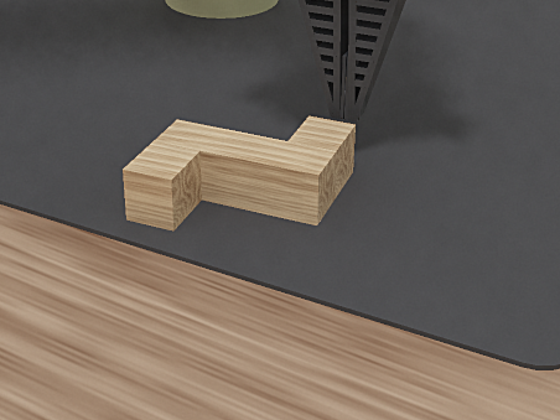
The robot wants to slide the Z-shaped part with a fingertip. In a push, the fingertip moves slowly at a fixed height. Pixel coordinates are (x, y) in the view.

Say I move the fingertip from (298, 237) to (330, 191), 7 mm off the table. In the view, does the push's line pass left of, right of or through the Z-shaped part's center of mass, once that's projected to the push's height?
Right of it

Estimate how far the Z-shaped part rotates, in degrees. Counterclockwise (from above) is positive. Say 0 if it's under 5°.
25
